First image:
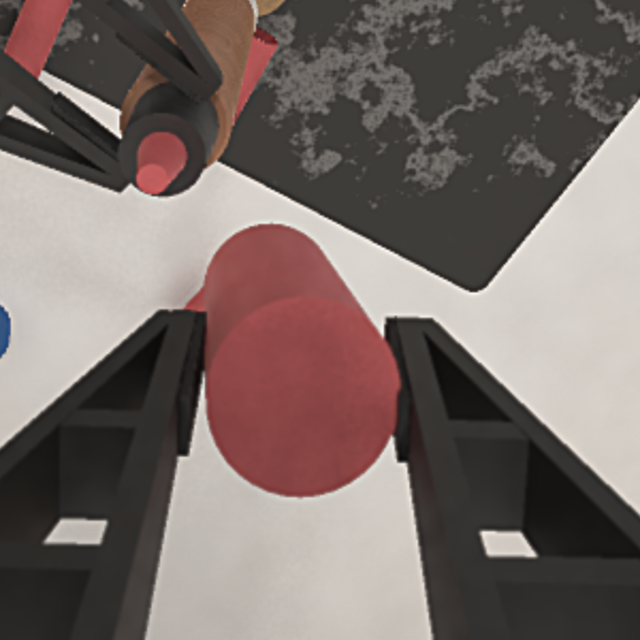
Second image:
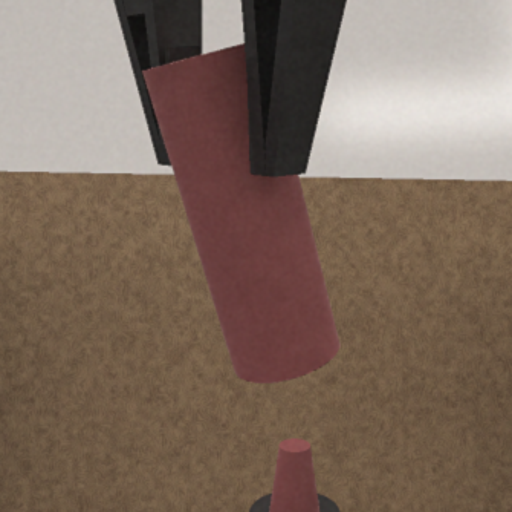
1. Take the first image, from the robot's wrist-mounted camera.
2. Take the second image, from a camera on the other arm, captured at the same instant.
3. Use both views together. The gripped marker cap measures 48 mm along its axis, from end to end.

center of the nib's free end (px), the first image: (152, 179)
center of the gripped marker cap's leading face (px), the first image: (268, 289)
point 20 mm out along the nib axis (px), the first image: (128, 235)
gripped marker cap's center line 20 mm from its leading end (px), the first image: (280, 323)
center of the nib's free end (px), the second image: (294, 445)
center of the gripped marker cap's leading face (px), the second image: (287, 357)
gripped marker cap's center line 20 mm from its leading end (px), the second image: (256, 243)
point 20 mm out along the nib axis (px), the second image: (295, 307)
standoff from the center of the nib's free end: 6 mm
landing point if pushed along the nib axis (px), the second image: (287, 390)
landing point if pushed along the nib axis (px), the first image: (270, 271)

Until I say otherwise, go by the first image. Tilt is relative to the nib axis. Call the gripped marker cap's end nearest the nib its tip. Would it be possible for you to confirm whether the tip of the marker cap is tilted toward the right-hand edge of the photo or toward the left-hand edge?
It is tilted toward the left-hand edge.

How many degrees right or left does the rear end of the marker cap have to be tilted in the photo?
2° left.

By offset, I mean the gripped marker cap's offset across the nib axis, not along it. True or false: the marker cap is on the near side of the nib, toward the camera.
False

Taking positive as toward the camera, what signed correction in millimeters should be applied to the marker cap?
+10 mm

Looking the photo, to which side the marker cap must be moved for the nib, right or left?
Left

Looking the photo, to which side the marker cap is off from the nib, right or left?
Right

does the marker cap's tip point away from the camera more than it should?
yes

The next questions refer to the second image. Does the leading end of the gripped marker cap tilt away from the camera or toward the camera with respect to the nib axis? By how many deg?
away, 5 degrees

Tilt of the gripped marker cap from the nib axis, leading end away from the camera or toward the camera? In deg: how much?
away, 5 degrees
